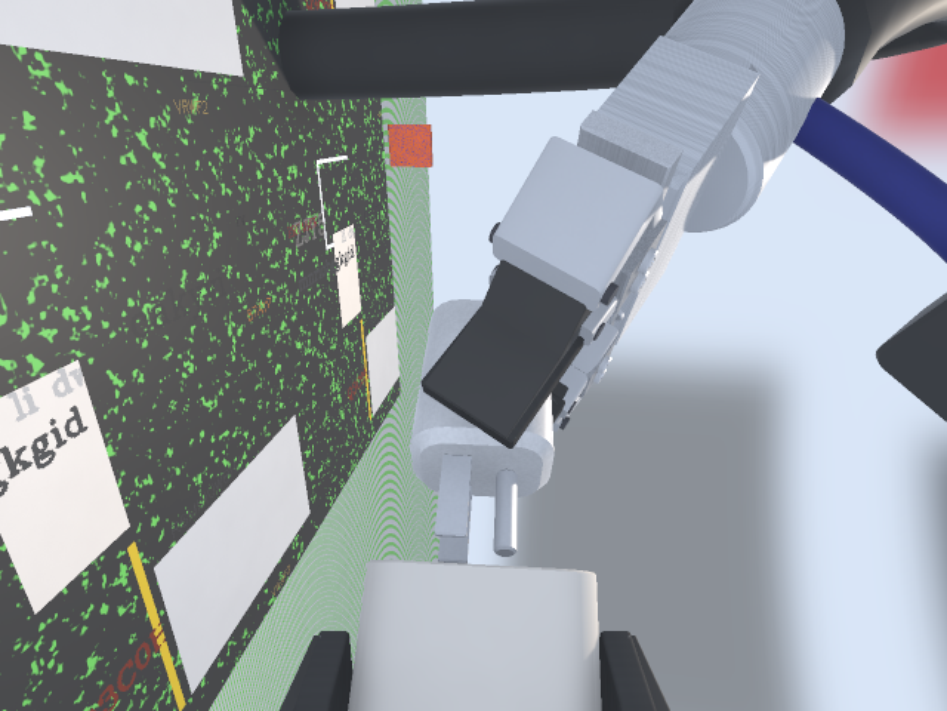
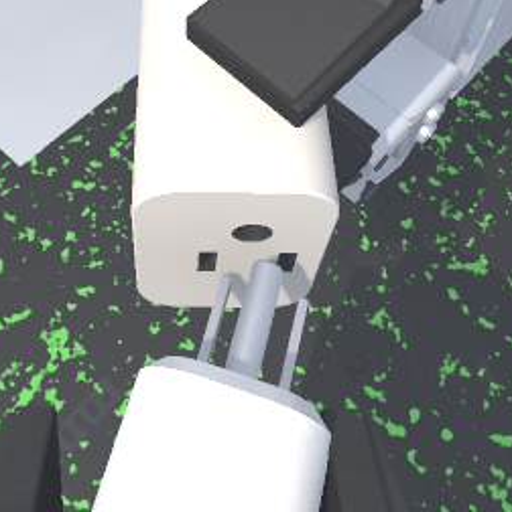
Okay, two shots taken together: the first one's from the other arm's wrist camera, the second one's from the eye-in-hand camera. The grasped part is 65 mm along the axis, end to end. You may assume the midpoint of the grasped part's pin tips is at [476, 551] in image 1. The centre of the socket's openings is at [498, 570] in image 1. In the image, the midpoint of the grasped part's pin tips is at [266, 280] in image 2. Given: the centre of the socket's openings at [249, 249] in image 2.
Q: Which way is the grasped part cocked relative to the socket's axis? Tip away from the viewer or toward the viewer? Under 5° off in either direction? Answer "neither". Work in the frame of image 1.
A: Toward
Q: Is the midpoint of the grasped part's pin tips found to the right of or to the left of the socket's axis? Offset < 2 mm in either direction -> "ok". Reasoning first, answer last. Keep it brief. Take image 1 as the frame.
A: Tip at [476, 551], socket at [498, 570]
Gap along the axis ≈ 3.2 mm
Pushed straight in, it lands at [475, 568]
Its miss has a component of 22.6 px to the left
Scale that way ≈ 4.89 px/mm
Offset = 22.6 / 4.89 = 4.6 mm
So: Left
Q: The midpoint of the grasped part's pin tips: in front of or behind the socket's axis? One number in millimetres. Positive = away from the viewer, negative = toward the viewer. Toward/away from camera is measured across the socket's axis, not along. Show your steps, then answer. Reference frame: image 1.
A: Image 1: tip at [476, 551], socket at [498, 570]
Image 2: tip at [266, 280], socket at [249, 249]
Let g be the gap along the axis, d the offset away from image 1's camera, and s the offset to the right in image 1
s ≈ -4.6 mm
In image 1 it looks 3.4 mm out along the axis: 1.0 g - 0.08 d = 3.4
In image 2 it looks 2.5 mm across the axis (right is positive): -1.0 d + 0.07 s = 2.5
Solving: g = 3.2 mm, d = -2.8 mm
So: -2.8
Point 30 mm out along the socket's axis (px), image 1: [502, 430]
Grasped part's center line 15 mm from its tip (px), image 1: [480, 486]
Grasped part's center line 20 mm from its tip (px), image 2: [232, 410]
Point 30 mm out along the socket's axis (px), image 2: [260, 466]
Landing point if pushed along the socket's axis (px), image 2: [265, 261]
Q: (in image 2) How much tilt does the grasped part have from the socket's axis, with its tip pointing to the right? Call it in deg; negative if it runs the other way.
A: 18
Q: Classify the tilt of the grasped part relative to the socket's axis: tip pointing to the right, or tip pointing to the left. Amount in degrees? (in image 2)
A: Right, 18°
